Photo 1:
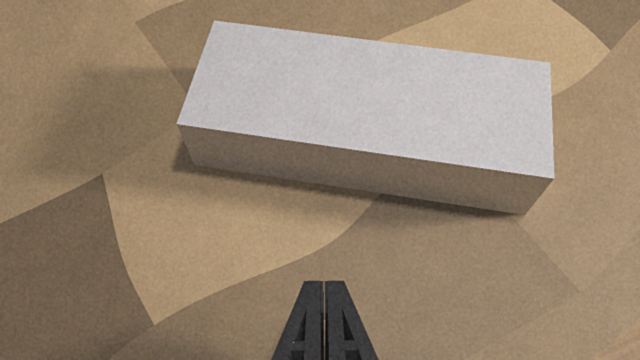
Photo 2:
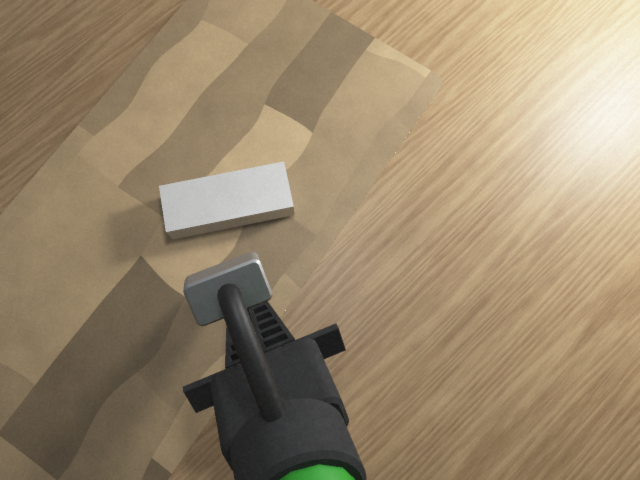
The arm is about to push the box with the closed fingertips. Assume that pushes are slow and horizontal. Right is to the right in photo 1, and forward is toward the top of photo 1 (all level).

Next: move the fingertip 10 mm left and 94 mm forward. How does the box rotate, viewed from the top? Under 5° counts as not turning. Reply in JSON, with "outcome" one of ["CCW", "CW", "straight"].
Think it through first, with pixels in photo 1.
The push goes from (324, 308) to (294, 46).
In photo 1, it goes mostly up.
The center of mass is at (366, 115). Projected to the push's height, it's at (367, 103).
The push's line passes left of the center of mass.
Pushing up, left of the center of mass, turns it clockwise.
Answer: {"outcome": "CW"}

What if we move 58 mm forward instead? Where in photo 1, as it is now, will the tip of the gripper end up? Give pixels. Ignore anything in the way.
(323, 132)

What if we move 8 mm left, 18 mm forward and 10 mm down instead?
(297, 258)
